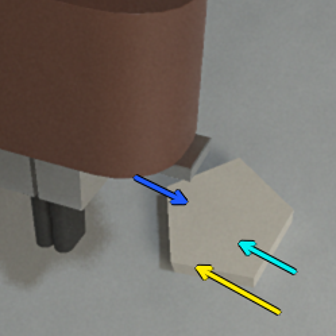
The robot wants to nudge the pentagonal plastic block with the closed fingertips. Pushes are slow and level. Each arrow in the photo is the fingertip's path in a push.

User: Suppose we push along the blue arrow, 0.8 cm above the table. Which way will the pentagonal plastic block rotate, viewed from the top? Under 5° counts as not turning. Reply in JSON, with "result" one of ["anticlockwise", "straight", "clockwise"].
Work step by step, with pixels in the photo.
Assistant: The push goes from (136, 177) to (184, 201).
In the photo, it goes mostly right.
The center of mass is at (225, 223).
The push's line passes through the center of mass.
Pushing right, through the center of mass, slides it with almost no turn.
Answer: {"result": "straight"}
